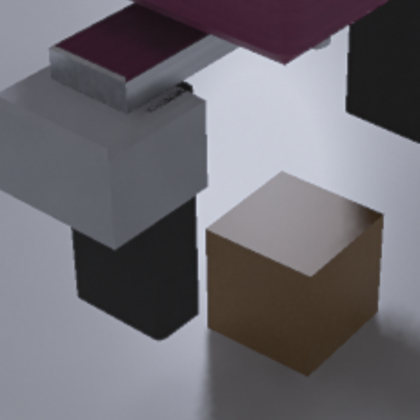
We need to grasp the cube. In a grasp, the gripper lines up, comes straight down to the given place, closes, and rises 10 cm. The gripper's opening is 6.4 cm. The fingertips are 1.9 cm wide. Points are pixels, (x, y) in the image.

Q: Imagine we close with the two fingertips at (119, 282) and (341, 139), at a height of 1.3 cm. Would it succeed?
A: No
